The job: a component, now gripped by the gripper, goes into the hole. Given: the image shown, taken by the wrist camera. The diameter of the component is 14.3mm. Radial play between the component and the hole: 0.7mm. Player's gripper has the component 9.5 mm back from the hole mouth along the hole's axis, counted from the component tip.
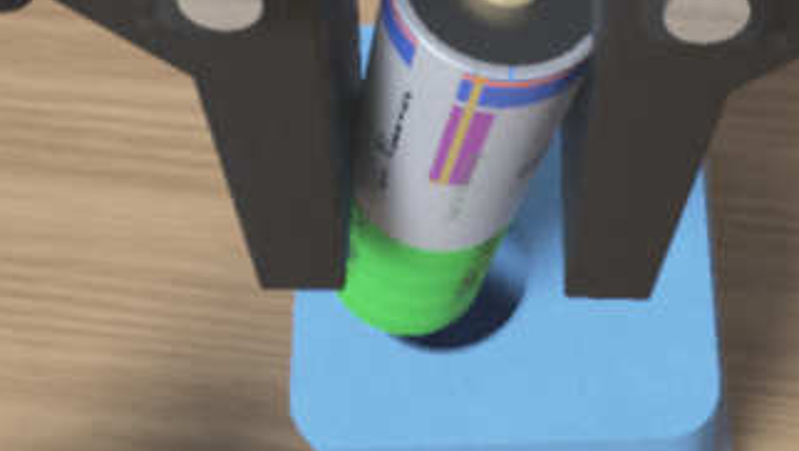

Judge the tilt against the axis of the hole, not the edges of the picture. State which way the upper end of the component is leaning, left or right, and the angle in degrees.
Right, 15 degrees
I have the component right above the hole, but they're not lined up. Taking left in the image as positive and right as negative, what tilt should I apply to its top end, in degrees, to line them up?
15°
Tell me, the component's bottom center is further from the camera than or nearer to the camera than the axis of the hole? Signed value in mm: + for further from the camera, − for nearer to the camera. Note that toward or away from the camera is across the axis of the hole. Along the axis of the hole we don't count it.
-1.6
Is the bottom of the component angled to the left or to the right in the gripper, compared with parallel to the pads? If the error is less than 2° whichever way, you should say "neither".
Left
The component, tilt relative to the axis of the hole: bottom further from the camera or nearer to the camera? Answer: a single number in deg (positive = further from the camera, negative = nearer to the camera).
7
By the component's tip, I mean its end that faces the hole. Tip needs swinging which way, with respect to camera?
Toward the camera.
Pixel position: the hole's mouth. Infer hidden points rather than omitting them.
(447, 270)
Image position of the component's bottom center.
(404, 261)
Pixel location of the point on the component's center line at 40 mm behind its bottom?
(477, 51)
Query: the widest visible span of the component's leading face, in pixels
157 px
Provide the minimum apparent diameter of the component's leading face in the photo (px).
145 px
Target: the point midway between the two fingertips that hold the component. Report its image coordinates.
(457, 178)
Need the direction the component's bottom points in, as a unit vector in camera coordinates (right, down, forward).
[-0.14, 0.41, 0.90]
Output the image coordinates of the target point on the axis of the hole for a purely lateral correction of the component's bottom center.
(433, 232)
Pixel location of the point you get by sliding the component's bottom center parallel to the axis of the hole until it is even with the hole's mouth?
(419, 297)
